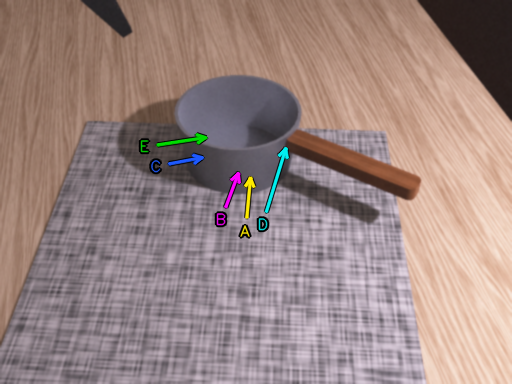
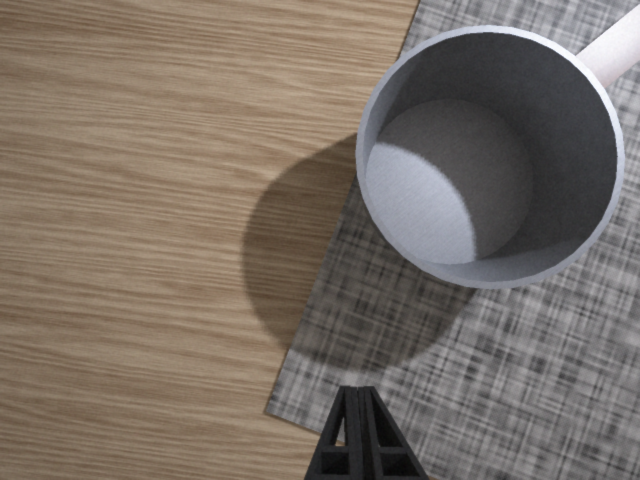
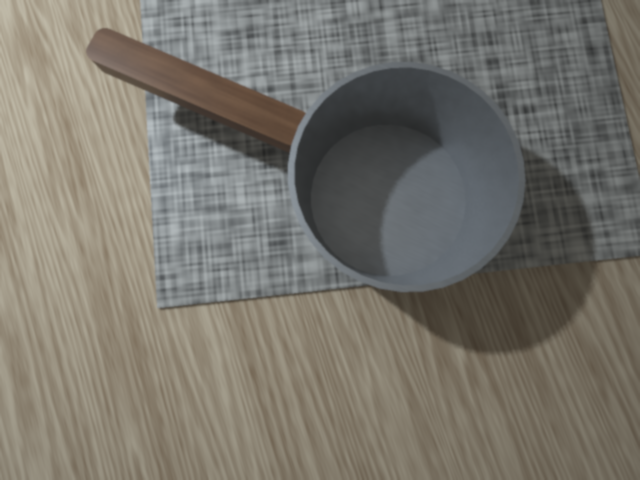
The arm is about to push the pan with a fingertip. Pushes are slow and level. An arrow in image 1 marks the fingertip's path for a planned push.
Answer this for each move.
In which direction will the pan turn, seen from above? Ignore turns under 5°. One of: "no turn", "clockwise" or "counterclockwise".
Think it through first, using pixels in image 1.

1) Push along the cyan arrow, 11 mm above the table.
Center of mass: (245, 142)
Path: (266, 211) to (285, 148)
Looking along the push, its line passes 41 mm right of the center of mass.
Pushing on the right turns it counterclockwise.
Answer: counterclockwise
